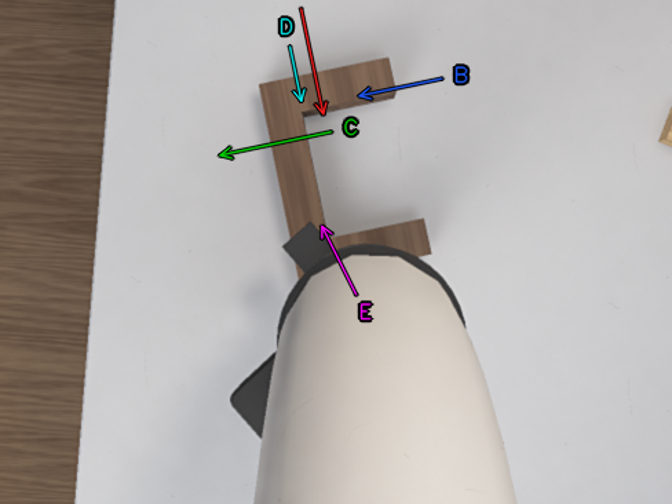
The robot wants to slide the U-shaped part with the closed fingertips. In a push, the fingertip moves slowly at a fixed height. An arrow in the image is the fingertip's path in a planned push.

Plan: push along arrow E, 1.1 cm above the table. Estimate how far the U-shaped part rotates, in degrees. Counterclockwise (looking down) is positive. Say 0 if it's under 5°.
-8

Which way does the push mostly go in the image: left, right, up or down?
up

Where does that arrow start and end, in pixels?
From (356, 294) to (322, 226)
